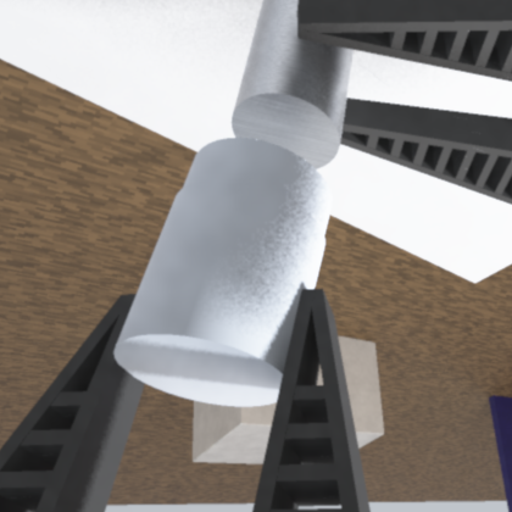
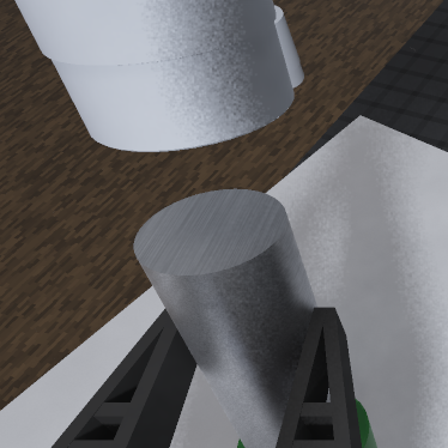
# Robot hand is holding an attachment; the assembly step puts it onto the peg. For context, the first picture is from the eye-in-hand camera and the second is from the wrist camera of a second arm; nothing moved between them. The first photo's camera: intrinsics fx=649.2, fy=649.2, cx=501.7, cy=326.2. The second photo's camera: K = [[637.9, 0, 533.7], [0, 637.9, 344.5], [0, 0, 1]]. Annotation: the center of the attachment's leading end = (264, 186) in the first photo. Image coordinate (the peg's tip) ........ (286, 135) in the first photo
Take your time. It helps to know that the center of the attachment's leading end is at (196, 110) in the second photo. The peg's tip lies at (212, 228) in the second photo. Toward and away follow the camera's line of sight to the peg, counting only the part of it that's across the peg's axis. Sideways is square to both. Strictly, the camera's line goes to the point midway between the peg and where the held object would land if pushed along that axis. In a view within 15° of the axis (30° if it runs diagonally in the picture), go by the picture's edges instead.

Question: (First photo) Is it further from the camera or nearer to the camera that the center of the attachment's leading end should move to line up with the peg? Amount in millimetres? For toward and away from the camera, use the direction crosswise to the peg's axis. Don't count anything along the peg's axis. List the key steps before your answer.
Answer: The first photo: leading end at (264, 186), peg at (286, 135)
The second photo: leading end at (196, 110), peg at (212, 228)
Let g be the gap along the axis, d the offset away from the first photo's camera, and s the offset to the right in the first photo
s ≈ -2.4 mm
In the first photo it looks 11.8 mm out along the axis: 0.72 g + 0.69 d + 0.01 s = 11.8
In the second photo it looks 4.7 mm across the axis (right is positive): -0.81 d - 0.59 s = 4.7
Solving: g = 20.3 mm, d = -4.1 mm
=> 4.1 mm further

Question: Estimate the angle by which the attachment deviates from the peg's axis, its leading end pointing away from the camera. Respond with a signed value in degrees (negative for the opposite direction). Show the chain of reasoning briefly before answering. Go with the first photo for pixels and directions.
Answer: If it were straight, the attachment would be seen about 51° from end-on
It's seen about 53° from end-on
Its rear end leans 53 - 51 = 2° further from the camera, so its leading end points nearer to the camera
=> -2

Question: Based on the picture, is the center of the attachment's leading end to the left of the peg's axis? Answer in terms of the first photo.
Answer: Yes

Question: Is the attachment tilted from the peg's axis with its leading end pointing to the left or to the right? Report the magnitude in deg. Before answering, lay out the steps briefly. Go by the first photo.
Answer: Leading end at (264, 186)
30 mm back along its center line: (227, 303)
If it were straight, that would be at (239, 303)
The difference has a component of 11.7 px to the left
At about 5.56 px/mm, that's 11.7 / 5.56 = 2.1 mm
Its rear end leans asin(2.1 / 30) = 4° that way, so its leading end points to the right
=> 4° right
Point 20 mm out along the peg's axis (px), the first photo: (273, 199)
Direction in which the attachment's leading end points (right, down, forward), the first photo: [0.06, -0.87, 0.49]
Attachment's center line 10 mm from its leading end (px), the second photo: (168, 40)
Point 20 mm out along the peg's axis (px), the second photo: (163, 118)
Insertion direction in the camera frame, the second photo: [0.00, 0.69, 0.72]
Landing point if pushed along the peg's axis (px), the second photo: (241, 221)
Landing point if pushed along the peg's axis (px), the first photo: (278, 119)
